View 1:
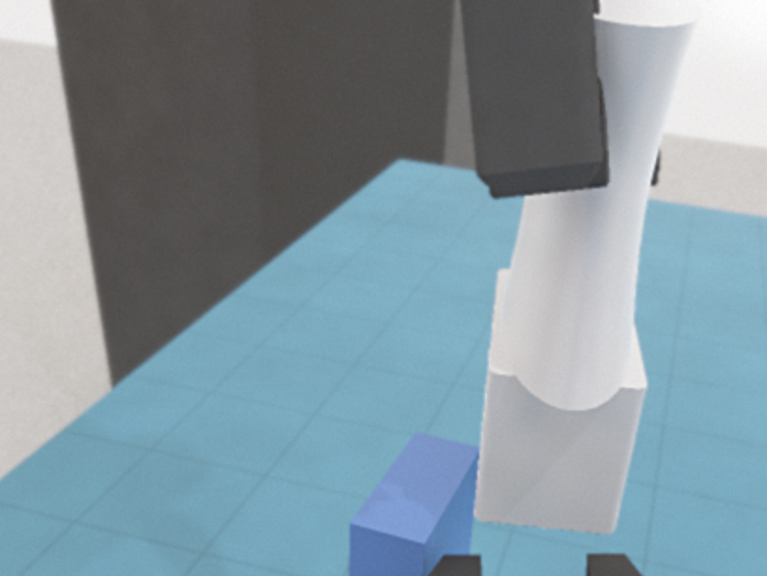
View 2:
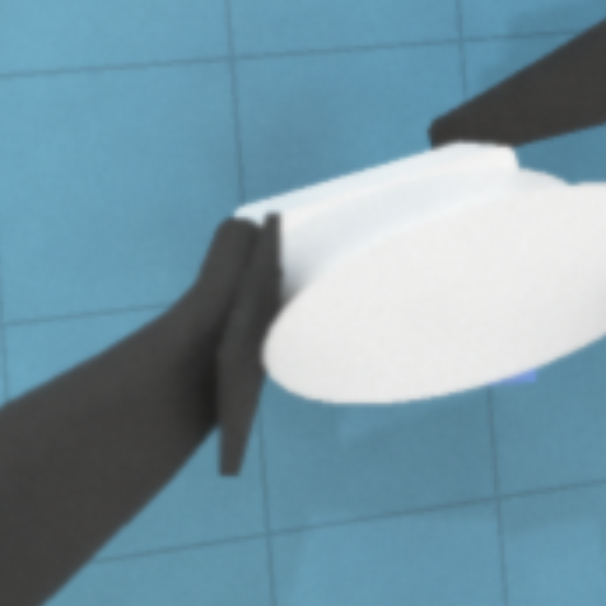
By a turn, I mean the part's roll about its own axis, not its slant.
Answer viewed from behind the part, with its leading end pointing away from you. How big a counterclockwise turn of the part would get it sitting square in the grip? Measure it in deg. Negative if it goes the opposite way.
-16.3

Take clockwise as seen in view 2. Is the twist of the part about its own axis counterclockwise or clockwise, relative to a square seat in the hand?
Counterclockwise

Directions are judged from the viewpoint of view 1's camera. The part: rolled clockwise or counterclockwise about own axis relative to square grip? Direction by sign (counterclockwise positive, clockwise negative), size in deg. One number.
16.3

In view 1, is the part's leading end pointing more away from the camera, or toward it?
Away
